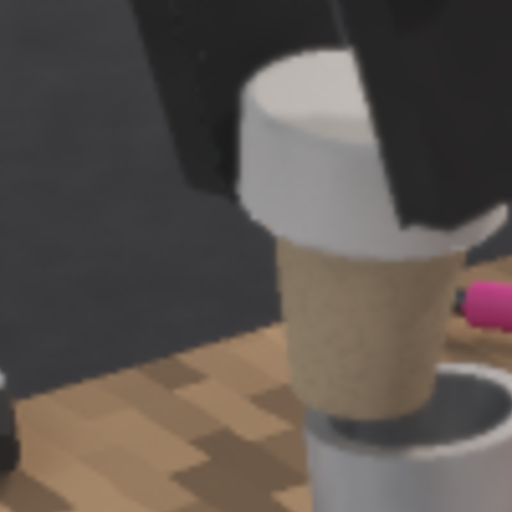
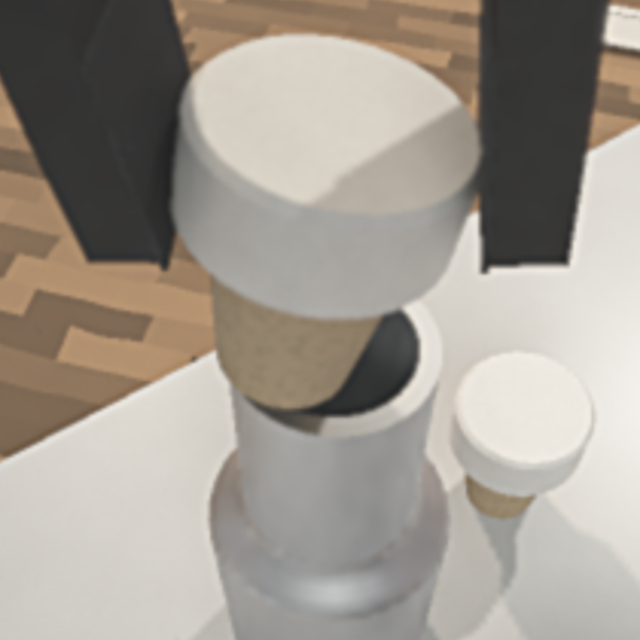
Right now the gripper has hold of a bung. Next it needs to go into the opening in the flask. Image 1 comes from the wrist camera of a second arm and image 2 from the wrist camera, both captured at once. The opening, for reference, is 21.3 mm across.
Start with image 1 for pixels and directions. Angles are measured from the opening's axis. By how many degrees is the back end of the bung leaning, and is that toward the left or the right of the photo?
8°, toward the right.

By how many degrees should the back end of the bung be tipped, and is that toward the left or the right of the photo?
8°, toward the left.

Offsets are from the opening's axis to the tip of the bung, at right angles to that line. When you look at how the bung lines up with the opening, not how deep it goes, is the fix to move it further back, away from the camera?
No

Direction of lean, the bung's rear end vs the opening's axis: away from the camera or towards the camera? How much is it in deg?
5° towards

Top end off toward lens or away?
toward
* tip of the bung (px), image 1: [361, 385]
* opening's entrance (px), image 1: [422, 408]
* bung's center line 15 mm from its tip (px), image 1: [369, 265]
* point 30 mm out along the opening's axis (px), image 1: [403, 154]
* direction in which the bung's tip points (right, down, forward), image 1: [-0.11, 0.88, 0.45]
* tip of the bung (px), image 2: [282, 353]
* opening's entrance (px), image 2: [334, 345]
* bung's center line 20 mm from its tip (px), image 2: [311, 231]
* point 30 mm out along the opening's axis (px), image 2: [342, 157]
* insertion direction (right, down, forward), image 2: [-0.12, 0.74, 0.66]
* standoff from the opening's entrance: 3 mm
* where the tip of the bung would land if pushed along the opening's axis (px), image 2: [283, 365]
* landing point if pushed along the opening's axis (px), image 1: [363, 405]
